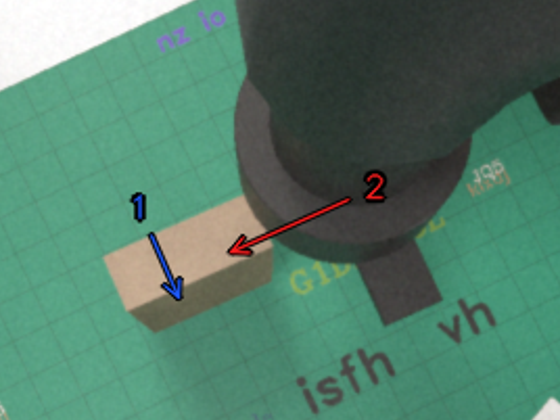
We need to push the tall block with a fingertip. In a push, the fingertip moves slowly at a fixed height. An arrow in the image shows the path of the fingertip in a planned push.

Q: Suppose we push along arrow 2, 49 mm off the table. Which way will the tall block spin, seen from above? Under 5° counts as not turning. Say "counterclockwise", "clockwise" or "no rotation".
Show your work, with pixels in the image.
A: The push goes from (348, 199) to (231, 251).
In the image, it goes mostly left.
The center of mass is at (196, 270).
The push's line passes through the center of mass.
Pushing left, through the center of mass, slides it with almost no turn.
Answer: no rotation
